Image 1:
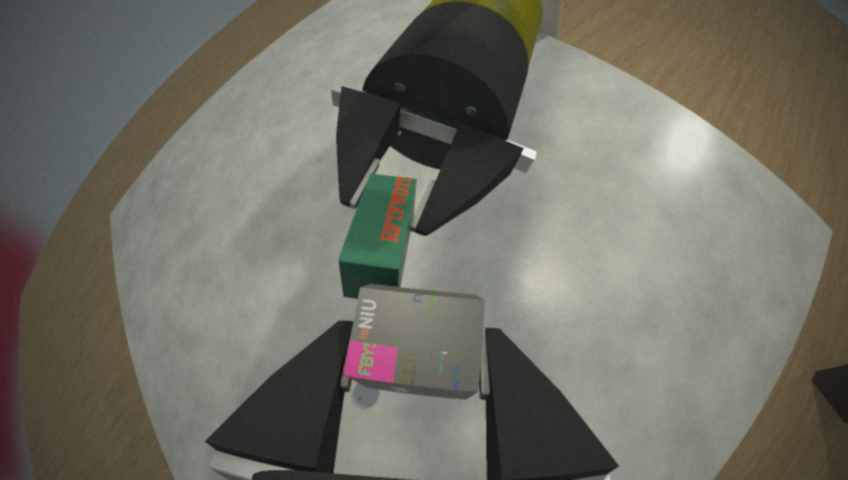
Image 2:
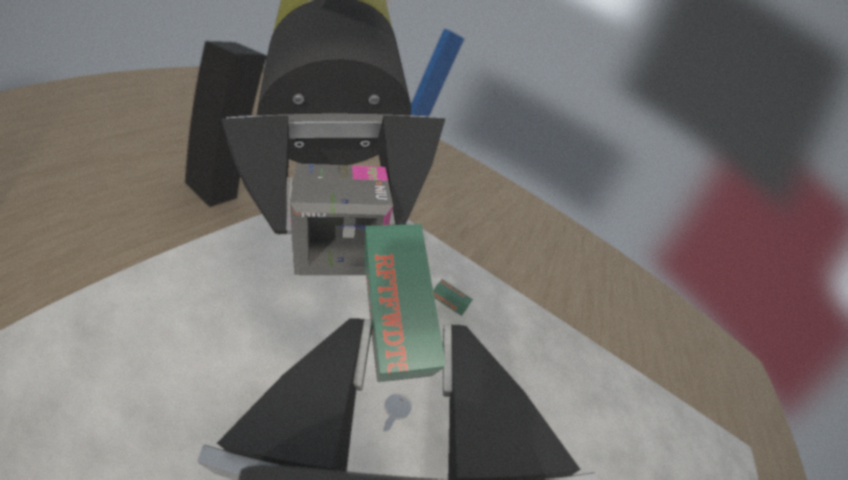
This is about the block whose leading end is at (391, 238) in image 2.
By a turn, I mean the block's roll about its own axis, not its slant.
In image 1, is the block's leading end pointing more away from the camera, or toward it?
toward

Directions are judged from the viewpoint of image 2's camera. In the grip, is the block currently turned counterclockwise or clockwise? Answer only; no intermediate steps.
clockwise

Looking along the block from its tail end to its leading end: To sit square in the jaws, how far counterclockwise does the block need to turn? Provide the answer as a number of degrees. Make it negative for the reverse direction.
+8
